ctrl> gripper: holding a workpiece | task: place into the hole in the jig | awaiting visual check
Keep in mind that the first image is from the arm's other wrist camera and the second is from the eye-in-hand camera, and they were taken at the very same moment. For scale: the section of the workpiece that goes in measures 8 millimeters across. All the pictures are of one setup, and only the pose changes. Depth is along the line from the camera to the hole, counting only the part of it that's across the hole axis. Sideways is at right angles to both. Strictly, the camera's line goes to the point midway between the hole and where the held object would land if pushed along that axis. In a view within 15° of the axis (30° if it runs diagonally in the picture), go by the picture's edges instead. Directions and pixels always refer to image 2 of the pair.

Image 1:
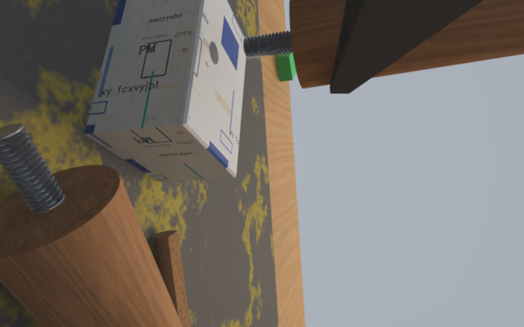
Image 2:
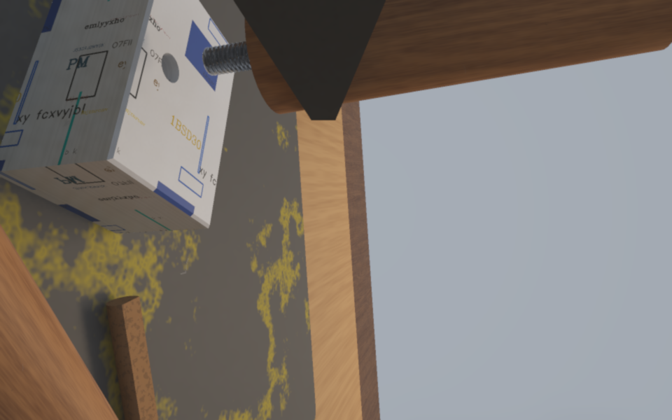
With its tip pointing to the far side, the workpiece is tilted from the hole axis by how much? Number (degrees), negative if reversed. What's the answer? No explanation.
0
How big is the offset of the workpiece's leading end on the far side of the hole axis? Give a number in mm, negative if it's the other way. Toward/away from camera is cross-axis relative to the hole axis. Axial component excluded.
0.0
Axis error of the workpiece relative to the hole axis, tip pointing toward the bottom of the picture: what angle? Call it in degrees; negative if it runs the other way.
0
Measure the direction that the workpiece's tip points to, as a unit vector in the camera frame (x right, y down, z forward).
[-0.96, 0.06, 0.27]

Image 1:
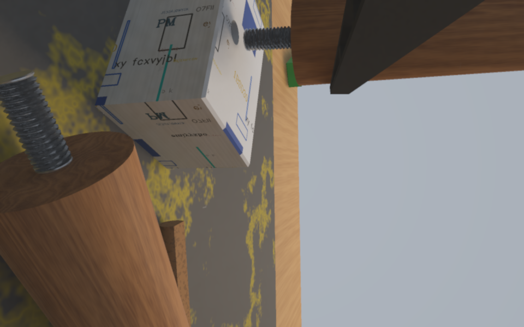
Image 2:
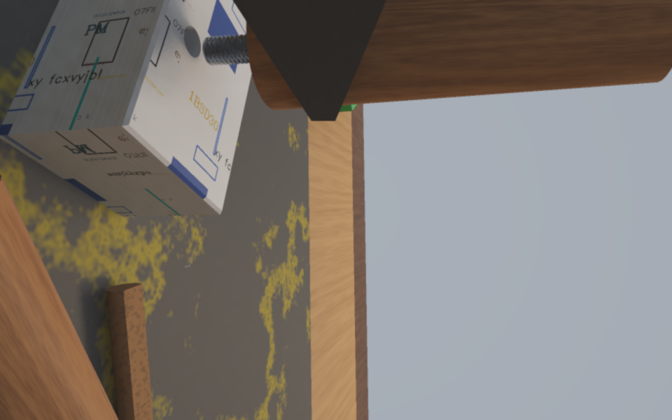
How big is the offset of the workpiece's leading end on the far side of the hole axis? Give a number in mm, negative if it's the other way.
2.4
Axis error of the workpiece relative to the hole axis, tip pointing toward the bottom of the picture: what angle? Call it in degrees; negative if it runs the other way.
-3
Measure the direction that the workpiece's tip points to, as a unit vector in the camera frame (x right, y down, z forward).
[-0.97, -0.03, 0.26]
